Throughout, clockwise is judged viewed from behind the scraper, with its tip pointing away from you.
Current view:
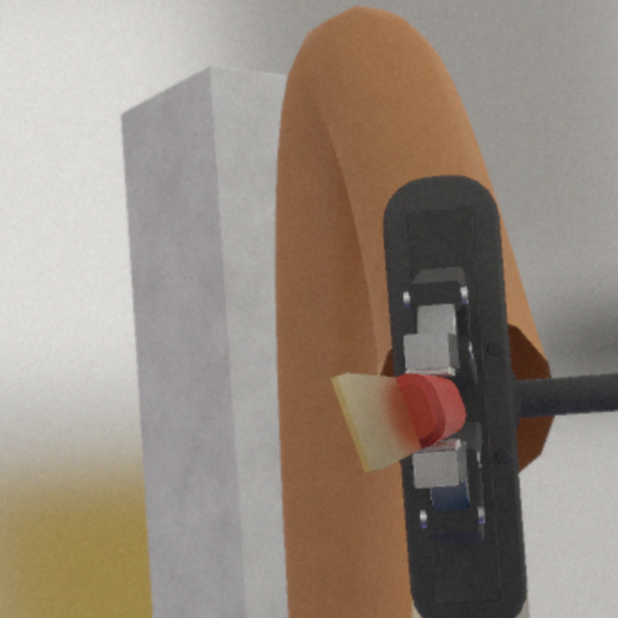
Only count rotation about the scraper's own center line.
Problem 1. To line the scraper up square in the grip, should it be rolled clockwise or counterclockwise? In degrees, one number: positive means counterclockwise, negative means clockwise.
16

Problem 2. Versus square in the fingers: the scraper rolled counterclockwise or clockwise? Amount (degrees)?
16 deg clockwise
